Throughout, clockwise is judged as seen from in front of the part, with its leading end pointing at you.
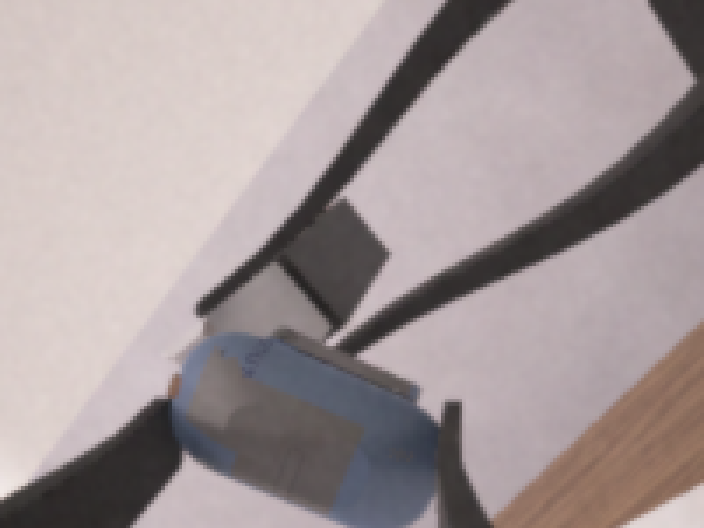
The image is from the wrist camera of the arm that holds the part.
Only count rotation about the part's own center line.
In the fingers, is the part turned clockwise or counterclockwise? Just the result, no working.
counterclockwise
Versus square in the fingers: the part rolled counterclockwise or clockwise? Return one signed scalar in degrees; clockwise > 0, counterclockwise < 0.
-23.9
